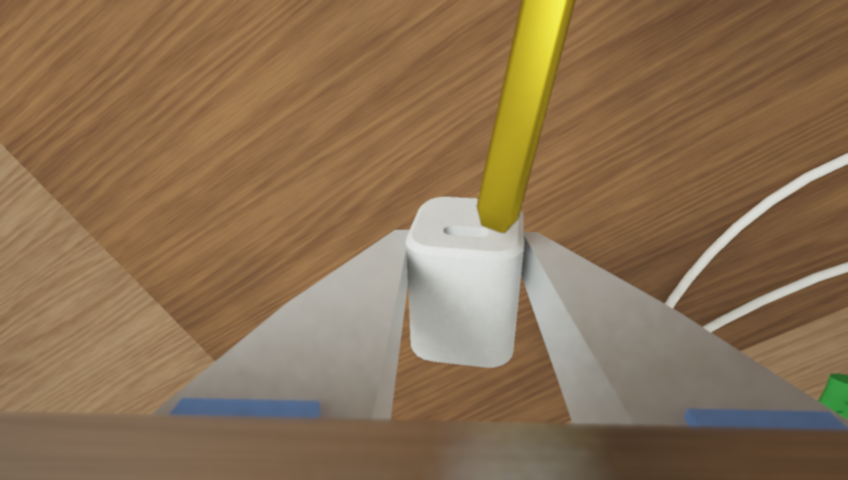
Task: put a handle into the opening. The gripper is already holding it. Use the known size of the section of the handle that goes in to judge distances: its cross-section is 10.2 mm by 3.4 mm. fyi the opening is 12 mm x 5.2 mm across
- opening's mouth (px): (466, 231)
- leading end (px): (493, 228)
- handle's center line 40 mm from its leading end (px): (539, 36)
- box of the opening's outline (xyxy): [442, 225, 489, 237]
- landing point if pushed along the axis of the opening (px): (491, 255)
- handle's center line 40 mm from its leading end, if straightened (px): (504, 34)
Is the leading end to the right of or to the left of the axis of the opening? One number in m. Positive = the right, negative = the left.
0.006
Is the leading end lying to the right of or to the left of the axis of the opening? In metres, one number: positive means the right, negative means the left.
0.006
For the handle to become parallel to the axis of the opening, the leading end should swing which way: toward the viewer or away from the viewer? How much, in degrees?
away, 8 degrees
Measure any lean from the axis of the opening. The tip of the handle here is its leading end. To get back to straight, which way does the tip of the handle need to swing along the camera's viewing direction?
Away from the camera
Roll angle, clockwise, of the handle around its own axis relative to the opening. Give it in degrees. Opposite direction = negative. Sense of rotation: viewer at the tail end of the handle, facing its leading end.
24
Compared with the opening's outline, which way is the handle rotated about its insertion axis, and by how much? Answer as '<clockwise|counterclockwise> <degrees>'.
clockwise 24
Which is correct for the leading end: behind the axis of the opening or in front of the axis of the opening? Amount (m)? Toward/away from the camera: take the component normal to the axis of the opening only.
in front, 0.011 m
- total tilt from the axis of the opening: 13 degrees
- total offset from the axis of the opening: 0.013 m
